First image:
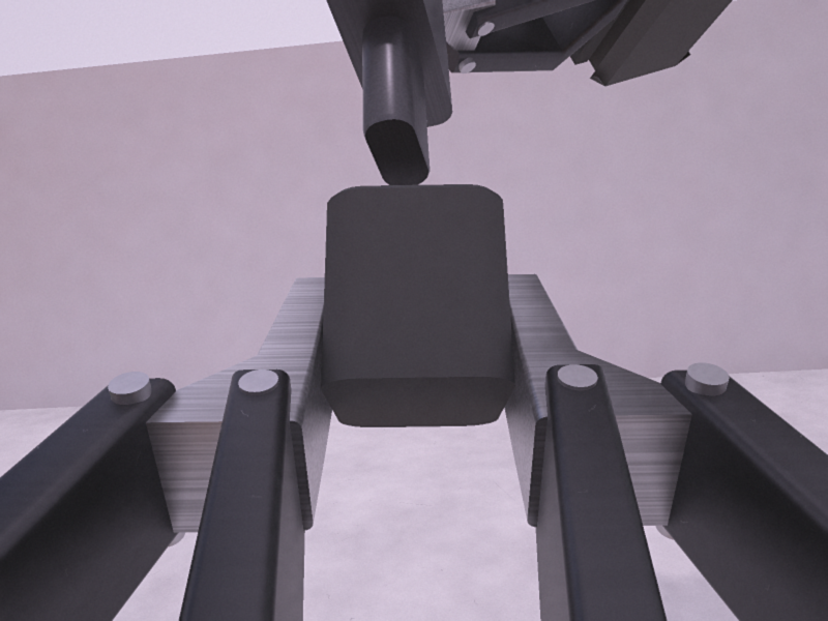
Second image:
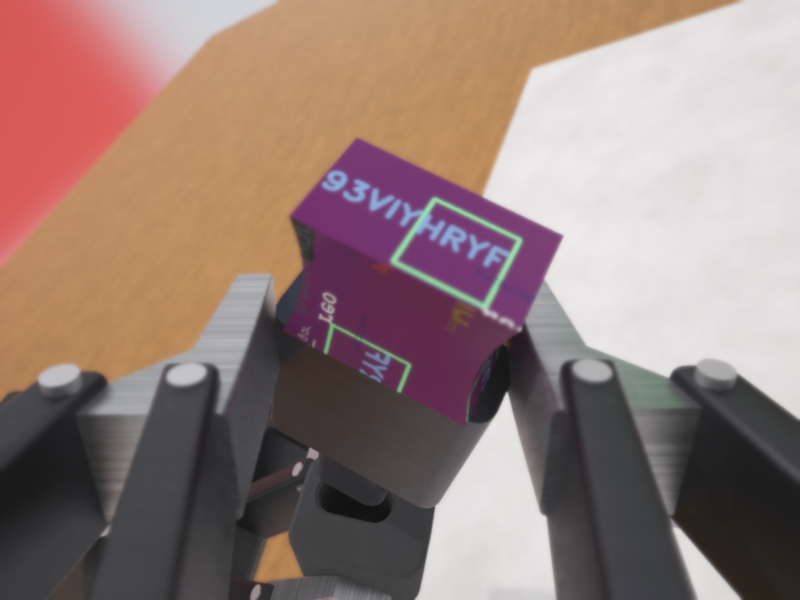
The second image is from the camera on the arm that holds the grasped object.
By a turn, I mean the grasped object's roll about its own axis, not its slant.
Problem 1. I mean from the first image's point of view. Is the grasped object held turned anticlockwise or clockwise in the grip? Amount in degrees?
anticlockwise, 27°
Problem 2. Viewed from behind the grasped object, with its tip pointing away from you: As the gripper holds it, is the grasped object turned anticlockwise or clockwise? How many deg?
clockwise, 27°
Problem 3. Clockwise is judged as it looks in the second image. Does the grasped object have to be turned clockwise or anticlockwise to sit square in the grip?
anticlockwise
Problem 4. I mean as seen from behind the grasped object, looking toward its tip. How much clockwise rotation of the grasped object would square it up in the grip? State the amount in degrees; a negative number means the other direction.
-27
